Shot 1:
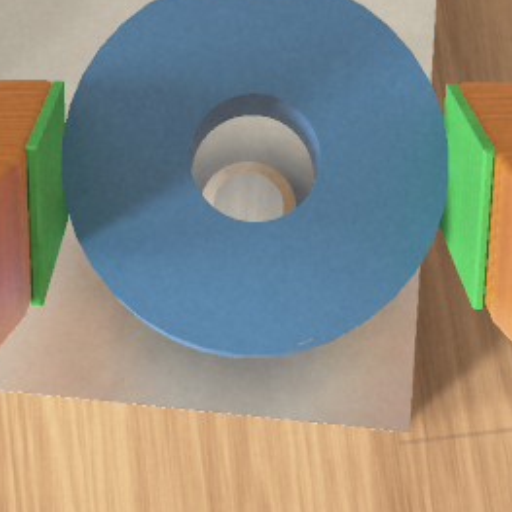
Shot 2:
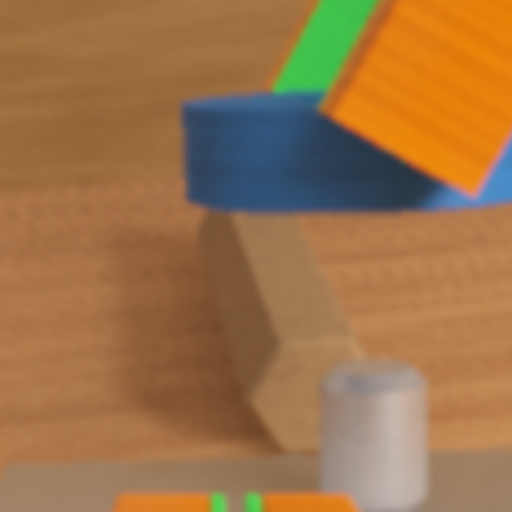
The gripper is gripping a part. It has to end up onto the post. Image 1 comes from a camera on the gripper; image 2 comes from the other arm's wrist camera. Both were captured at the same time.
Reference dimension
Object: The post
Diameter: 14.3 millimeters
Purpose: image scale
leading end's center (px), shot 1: (252, 174)
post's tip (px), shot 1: (248, 206)
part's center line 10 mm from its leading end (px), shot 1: (254, 160)
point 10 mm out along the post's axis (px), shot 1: (249, 195)
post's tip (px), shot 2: (372, 367)
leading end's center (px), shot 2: (365, 192)
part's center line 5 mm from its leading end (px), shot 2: (365, 152)
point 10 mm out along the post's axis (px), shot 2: (371, 292)
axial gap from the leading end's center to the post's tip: 22.9 mm
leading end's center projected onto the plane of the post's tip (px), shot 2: (367, 367)
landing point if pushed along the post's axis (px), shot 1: (248, 202)
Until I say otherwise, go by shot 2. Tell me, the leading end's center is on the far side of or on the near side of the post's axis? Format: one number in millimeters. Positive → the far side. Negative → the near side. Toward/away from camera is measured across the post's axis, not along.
-0.1
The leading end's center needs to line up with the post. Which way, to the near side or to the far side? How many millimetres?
far side, 0.1 mm
